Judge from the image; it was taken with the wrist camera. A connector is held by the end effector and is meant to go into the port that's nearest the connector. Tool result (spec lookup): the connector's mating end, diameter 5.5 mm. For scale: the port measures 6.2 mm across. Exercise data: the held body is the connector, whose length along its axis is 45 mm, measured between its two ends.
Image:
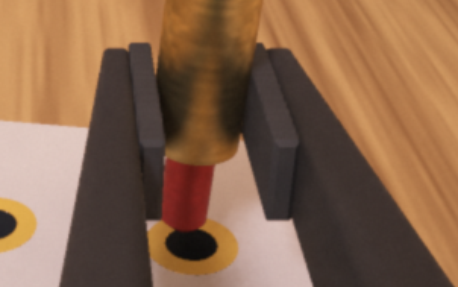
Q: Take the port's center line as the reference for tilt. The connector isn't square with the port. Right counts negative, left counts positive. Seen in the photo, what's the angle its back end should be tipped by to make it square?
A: 4°
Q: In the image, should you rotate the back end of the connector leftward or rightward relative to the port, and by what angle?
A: Leftward, 4°
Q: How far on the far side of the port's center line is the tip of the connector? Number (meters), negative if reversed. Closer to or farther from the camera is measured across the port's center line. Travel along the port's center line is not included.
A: 0.0000
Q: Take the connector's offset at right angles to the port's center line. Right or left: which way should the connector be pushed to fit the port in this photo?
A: It should be pushed to the right.
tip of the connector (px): (181, 221)
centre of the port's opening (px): (191, 244)
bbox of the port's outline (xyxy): [164, 227, 217, 261]
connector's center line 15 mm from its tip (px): (198, 108)
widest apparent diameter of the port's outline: 53 px
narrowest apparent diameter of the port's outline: 33 px
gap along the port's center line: 0.0031 m
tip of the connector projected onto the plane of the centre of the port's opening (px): (180, 243)
